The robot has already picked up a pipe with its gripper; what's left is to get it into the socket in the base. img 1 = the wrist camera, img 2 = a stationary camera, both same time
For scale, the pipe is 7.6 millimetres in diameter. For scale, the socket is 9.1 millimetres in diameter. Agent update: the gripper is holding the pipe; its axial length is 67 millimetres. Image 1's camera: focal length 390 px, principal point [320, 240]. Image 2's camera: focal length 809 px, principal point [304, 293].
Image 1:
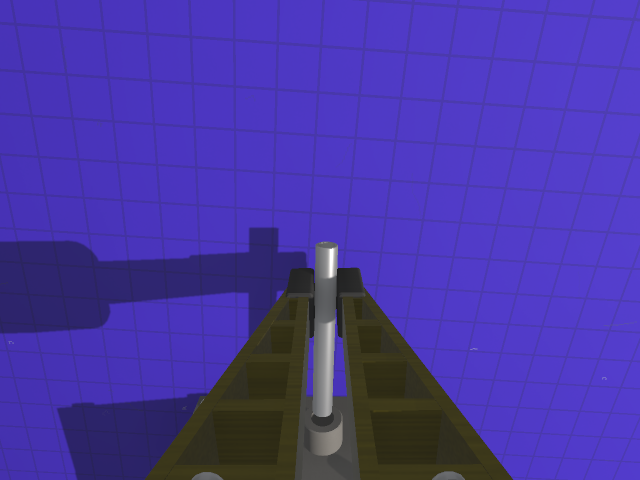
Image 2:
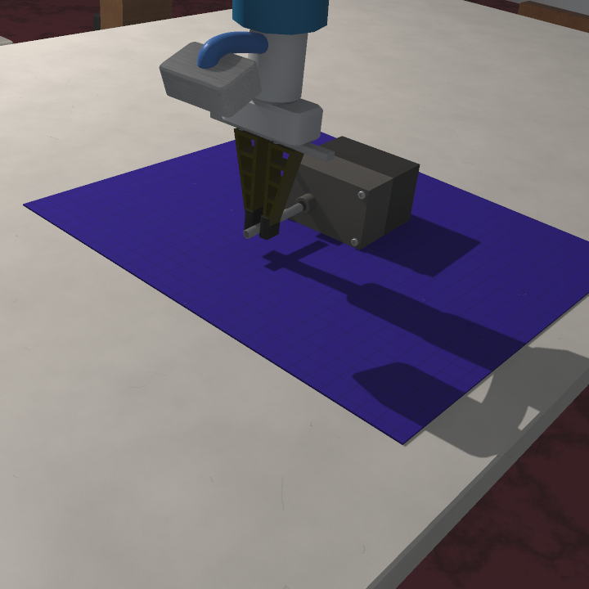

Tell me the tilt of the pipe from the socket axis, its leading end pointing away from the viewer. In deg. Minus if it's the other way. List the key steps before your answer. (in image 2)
Leading end at [299, 207]
50 mm back along its center line: [260, 227]
If it were straight, that would be at [262, 225]
The difference has a component of 2.0 px away from the viewer
At about 0.87 px/mm, that's 2.0 / 0.87 = 2.3 mm
Its rear end leans asin(2.3 / 50) = 3° that way, so its leading end points toward the viewer
Answer: -3

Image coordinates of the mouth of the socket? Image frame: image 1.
[322, 417]

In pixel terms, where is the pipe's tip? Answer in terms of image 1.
[322, 410]

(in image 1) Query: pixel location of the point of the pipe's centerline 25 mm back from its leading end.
[323, 354]

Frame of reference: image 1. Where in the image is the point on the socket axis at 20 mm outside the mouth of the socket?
[322, 375]

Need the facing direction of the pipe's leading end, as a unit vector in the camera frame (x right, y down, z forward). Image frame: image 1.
[-0.02, 0.95, 0.30]

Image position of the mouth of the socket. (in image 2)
[302, 206]

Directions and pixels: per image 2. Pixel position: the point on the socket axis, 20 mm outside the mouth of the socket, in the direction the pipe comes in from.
[287, 213]

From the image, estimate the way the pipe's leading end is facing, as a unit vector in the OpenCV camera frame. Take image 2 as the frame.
[0.63, -0.40, 0.67]

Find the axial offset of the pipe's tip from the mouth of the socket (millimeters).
3.7

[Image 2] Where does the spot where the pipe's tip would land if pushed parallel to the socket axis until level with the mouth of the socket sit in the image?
[302, 206]

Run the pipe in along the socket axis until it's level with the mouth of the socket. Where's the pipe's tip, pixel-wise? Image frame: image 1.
[322, 417]

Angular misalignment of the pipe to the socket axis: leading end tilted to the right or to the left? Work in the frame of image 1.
Left
